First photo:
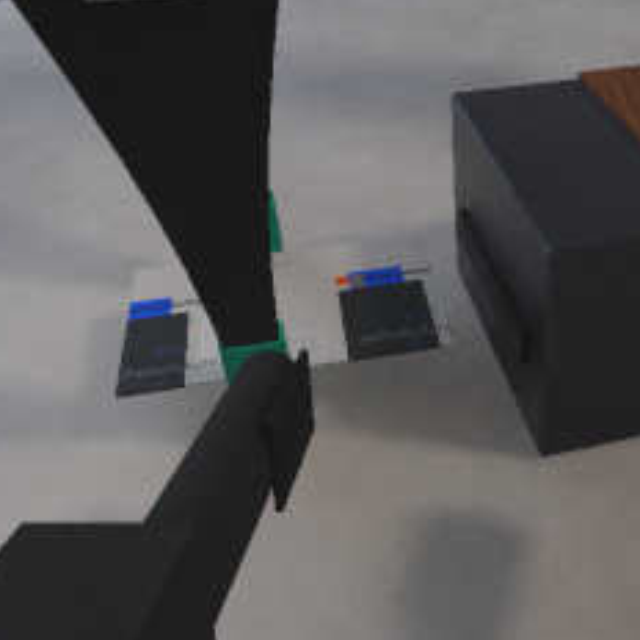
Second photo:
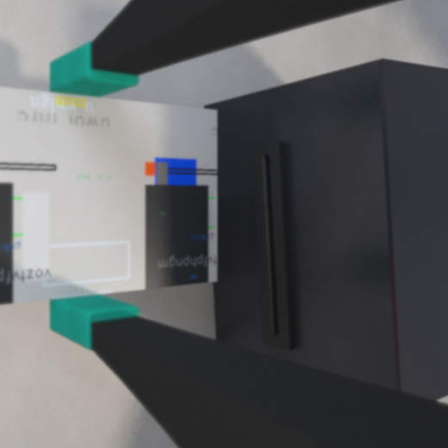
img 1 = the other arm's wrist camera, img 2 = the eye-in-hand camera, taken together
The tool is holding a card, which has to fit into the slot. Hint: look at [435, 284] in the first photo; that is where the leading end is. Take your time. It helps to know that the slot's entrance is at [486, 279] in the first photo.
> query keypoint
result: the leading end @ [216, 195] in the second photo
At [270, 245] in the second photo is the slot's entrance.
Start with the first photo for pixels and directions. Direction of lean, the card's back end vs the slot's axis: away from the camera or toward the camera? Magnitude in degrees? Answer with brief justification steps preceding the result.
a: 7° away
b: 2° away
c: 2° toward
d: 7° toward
If it were straight, the card would be seen about 81° from end-on
It's seen about 83° from end-on
Its back end leans 83 - 81 = 2° away from the camera, so its leading end points toward the camera
=> b
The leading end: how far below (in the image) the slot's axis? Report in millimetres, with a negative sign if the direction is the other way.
-0.9
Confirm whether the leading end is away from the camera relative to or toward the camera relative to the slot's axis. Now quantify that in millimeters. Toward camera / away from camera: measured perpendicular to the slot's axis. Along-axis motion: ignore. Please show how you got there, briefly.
The first photo: leading end at [435, 284], slot at [486, 279]
The second photo: leading end at [216, 195], slot at [270, 245]
Let g be the gap along the axis, d the offset away from the first photo's camera, and s the offset downward in the first photo
s ≈ -0.9 mm
In the first photo it looks 14.8 mm out along the axis: 0.98 g + 0.22 d = 14.8
In the second photo it looks -17.3 mm across the axis (down is positive): -0.89 d + 0.45 s = -17.3
Solving: g = 10.8 mm, d = 19.0 mm
=> Away, 19.0 mm
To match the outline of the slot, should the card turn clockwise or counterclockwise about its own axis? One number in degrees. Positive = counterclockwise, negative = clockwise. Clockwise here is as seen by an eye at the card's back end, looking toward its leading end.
2
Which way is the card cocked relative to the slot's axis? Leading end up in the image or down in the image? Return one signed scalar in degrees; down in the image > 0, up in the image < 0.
1
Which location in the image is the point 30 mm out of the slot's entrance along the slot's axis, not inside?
[377, 297]
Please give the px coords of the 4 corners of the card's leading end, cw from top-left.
[420, 236], [453, 339], [453, 342], [420, 238]
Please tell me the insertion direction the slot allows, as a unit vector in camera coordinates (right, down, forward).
[0.96, -0.16, 0.21]
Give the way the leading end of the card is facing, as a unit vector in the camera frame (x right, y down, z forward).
[0.97, -0.14, 0.18]
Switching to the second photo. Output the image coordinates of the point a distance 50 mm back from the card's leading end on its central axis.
[79, 195]
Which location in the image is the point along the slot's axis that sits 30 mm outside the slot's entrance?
[196, 253]
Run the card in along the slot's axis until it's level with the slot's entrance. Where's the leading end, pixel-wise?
[241, 194]
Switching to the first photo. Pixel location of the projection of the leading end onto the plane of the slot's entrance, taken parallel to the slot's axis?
[472, 279]
